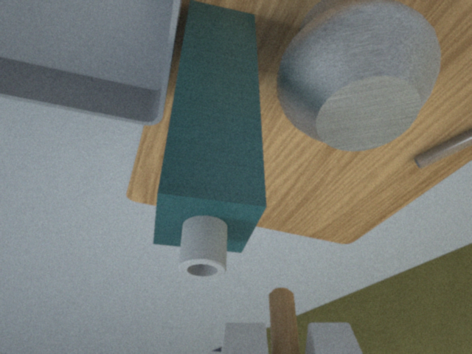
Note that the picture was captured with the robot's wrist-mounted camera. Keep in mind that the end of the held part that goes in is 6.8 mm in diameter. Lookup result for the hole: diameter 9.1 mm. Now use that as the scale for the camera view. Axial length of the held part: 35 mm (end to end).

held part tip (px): [280, 290]
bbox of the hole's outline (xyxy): [186, 264, 217, 276]
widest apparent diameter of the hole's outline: 31 px
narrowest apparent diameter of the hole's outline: 12 px
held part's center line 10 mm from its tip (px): [283, 329]
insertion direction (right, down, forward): [0.00, -0.79, 0.61]
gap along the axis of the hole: 8.0 mm
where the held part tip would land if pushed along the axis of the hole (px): [278, 262]
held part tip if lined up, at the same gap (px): [200, 297]

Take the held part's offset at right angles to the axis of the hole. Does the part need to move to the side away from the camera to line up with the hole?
Yes

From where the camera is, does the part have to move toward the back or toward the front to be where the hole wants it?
back

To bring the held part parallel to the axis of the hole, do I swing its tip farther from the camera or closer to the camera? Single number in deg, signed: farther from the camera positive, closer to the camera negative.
-0.4
